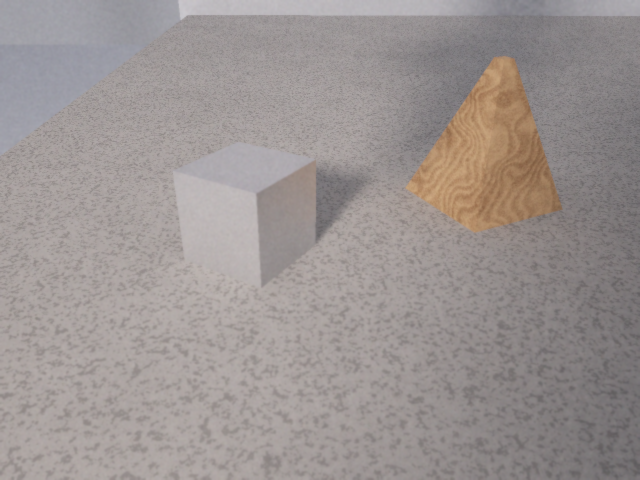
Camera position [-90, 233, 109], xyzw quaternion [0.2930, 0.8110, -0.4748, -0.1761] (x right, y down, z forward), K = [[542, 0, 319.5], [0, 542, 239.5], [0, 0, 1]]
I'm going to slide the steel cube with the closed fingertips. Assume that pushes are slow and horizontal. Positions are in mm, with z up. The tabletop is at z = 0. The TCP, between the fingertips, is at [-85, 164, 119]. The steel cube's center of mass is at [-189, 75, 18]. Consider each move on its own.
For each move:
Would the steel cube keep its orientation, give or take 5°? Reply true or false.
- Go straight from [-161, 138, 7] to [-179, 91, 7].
true
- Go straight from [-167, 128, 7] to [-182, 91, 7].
true
